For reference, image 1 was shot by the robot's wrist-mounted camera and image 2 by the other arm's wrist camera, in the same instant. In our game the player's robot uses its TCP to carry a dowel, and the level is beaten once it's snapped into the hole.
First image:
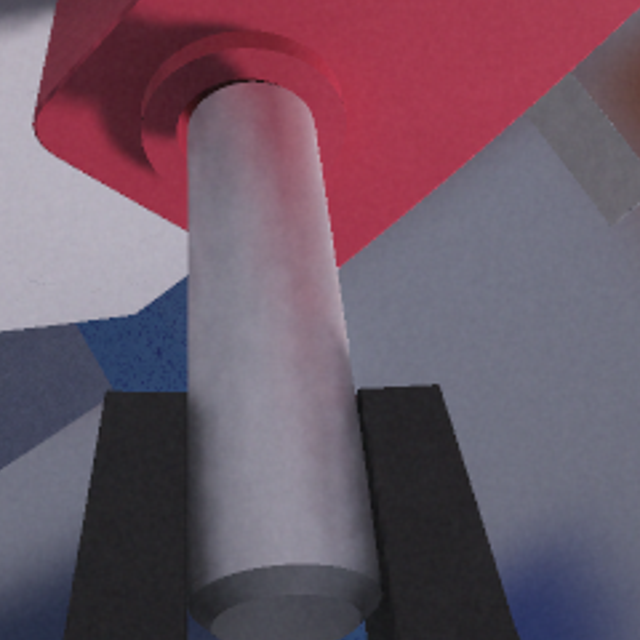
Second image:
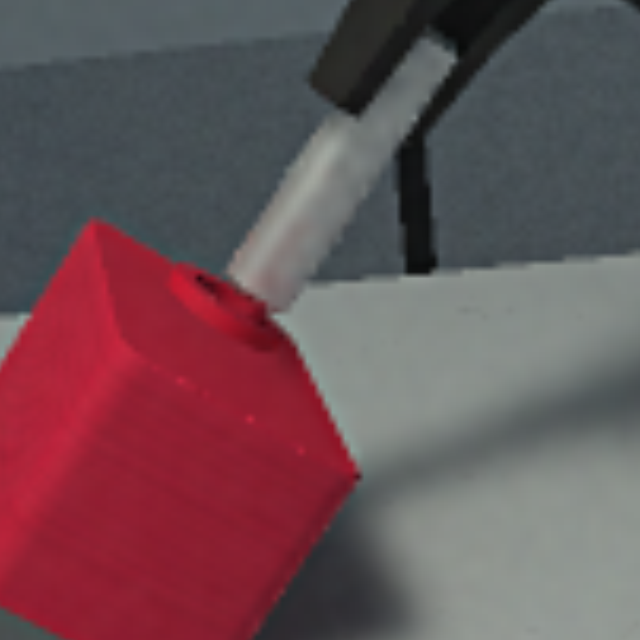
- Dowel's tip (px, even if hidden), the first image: (250, 123)
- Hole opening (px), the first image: (244, 132)
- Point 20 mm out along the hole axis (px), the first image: (252, 262)
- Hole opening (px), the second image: (231, 300)
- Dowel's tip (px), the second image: (253, 297)
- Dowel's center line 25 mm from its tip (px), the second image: (331, 178)
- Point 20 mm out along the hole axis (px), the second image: (293, 206)
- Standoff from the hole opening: 3.1 mm
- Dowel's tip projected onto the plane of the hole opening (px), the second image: (243, 311)
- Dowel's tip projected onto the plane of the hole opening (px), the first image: (249, 105)
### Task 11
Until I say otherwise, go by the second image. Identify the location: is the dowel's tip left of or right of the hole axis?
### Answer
Right
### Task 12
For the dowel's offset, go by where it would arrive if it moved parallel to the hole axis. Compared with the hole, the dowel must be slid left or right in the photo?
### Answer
Left
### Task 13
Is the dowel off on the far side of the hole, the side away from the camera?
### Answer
No
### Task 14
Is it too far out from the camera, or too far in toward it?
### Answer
Too far in toward the camera, 2.5 mm.
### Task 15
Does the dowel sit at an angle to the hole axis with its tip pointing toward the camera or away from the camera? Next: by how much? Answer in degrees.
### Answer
0°
